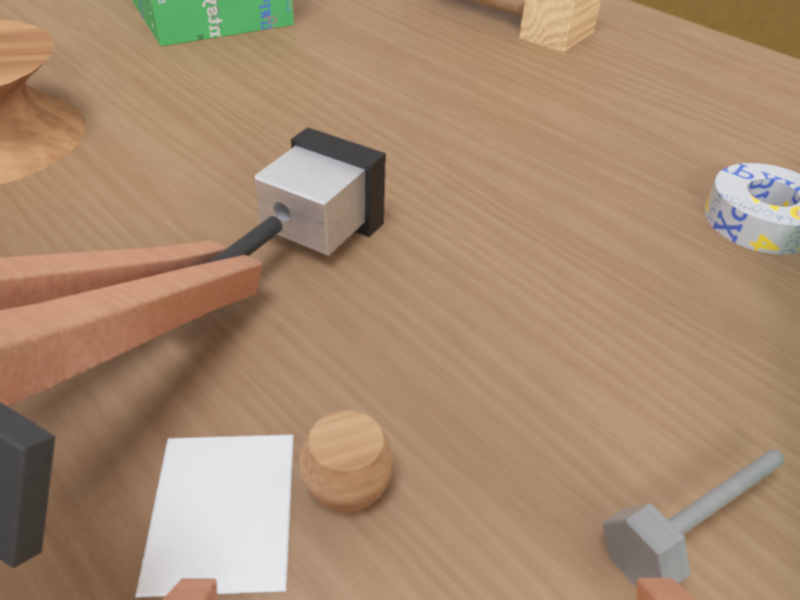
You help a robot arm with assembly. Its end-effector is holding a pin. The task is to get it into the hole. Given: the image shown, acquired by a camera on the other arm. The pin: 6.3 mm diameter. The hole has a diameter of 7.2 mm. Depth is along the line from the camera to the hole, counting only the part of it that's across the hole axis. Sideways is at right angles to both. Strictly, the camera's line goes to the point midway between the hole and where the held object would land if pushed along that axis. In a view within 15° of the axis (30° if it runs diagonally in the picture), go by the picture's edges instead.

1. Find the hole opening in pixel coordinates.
(281, 211)

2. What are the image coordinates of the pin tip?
(276, 223)

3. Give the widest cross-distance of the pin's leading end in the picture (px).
15 px

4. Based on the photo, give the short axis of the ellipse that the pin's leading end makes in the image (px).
9 px

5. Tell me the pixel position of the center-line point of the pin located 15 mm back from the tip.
(248, 244)

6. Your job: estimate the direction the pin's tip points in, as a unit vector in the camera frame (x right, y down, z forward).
[0.51, -0.53, 0.68]

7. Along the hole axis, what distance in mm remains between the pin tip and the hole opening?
3 mm

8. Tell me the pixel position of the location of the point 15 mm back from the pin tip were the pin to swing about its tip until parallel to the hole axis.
(248, 246)

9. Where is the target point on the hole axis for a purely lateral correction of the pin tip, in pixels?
(275, 216)

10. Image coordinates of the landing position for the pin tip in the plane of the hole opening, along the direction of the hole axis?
(282, 218)

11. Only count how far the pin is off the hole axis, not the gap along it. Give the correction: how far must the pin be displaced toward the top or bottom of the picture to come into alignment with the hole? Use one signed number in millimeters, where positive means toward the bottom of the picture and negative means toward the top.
-2 mm

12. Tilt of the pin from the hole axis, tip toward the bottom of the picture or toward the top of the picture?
down

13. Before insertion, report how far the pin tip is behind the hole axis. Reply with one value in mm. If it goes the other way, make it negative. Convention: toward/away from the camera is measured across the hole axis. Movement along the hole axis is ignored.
+2
